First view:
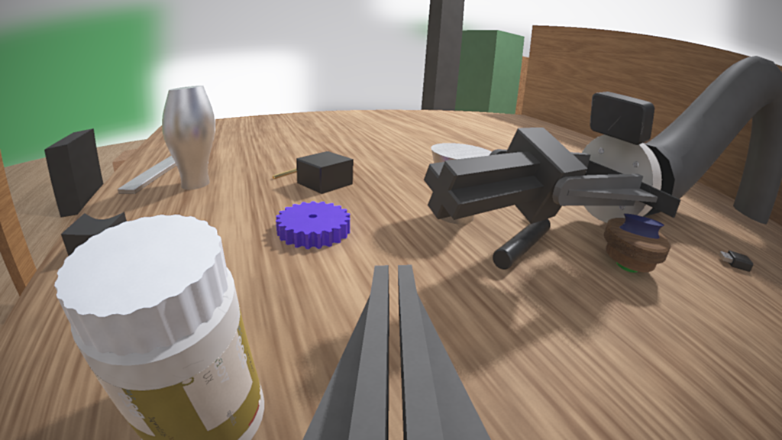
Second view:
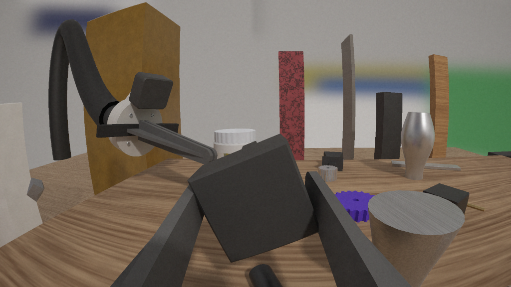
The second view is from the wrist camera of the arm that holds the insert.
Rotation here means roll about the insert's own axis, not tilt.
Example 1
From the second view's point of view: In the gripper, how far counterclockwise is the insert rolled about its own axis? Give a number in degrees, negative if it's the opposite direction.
21
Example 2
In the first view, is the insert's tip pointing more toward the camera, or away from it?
Toward
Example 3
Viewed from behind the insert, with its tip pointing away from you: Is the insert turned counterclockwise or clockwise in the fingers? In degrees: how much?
21° counterclockwise
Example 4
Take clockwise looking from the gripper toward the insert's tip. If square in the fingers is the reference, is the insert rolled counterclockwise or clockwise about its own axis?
Counterclockwise
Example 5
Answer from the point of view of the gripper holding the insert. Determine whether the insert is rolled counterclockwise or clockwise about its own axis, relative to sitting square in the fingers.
Counterclockwise
